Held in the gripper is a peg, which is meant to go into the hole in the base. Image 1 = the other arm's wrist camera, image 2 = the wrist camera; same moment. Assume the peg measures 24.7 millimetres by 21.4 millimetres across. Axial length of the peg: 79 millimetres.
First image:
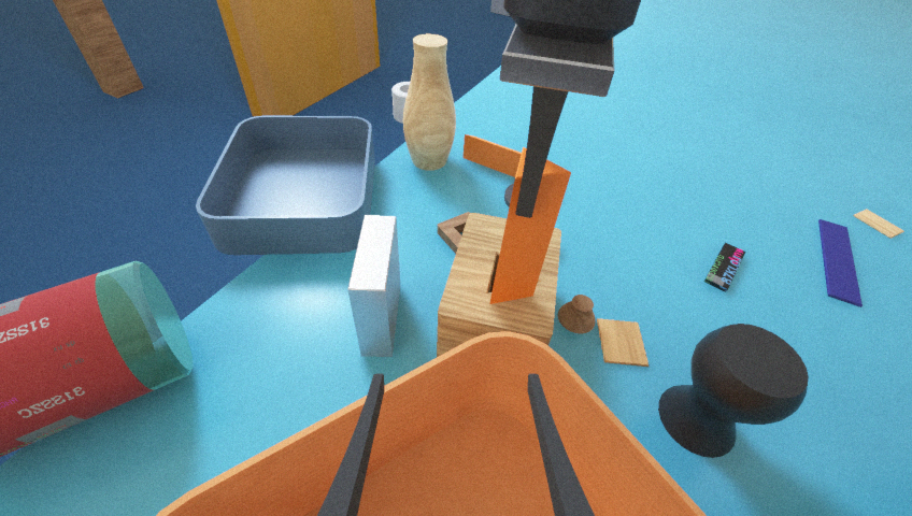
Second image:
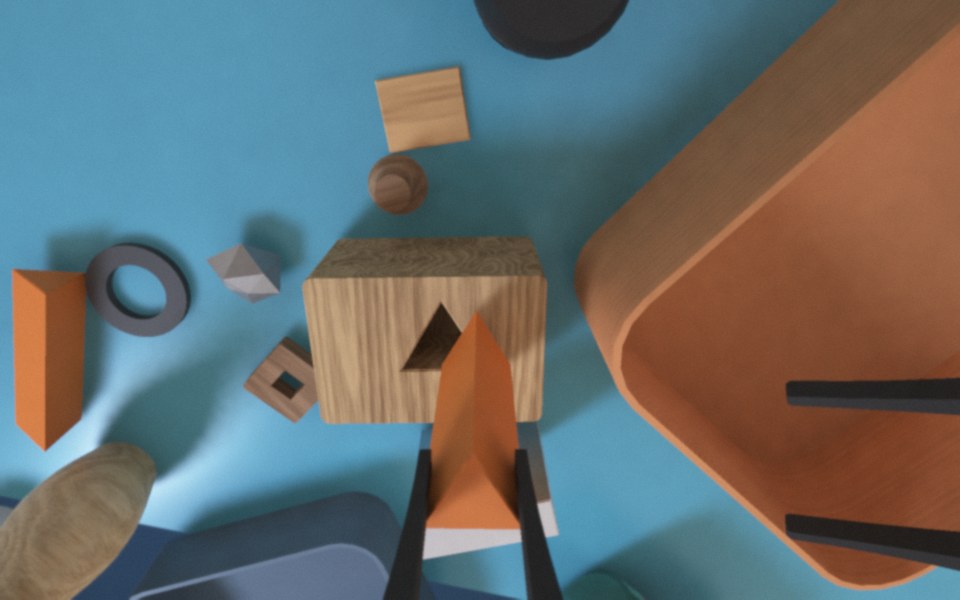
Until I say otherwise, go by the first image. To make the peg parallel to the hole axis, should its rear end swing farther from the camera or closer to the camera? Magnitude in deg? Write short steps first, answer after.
Tip at [506, 290]
30 mm back along its center line: [516, 250]
If it were straight, that would be at [514, 251]
The difference has a component of 0.7 px farther from the camera
At about 1.43 px/mm, that's 0.7 / 1.43 = 0.5 mm
Its rear end leans asin(0.5 / 30) = 1° that way, so its tip points closer to the camera
So: 1 degree closer

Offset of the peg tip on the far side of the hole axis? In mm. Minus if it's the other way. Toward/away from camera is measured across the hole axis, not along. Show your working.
The first image: tip at [506, 290], hole at [508, 274]
The second image: tip at [476, 346], hole at [442, 348]
Let g be the gap along the axis, d the offset away from the first image's camera, and s the offset to the right in the first image
s ≈ 0.9 mm
In the first image it looks -8.5 mm out along the axis: 0.68 g + 0.73 d = -8.5
In the second image it looks 11.7 mm across the axis (right is positive): -0.99 d - 0.12 s = 11.7
Solving: g = 0.3 mm, d = -11.9 mm
So: -11.9

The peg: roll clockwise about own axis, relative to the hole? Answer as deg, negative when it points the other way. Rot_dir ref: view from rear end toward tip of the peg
1

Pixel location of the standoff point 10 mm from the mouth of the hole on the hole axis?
[510, 262]

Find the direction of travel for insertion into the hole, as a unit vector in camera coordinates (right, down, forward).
[-0.05, 0.69, 0.72]

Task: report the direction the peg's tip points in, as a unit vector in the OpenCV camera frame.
[-0.07, 0.70, 0.71]

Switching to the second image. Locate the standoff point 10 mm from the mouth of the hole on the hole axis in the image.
[441, 361]

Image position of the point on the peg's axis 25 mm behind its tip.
[475, 382]

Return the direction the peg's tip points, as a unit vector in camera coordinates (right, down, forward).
[0.02, -0.37, 0.93]

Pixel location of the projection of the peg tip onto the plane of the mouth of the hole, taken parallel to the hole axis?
[476, 346]

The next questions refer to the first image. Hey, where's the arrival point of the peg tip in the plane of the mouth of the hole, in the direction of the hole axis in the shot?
[506, 291]
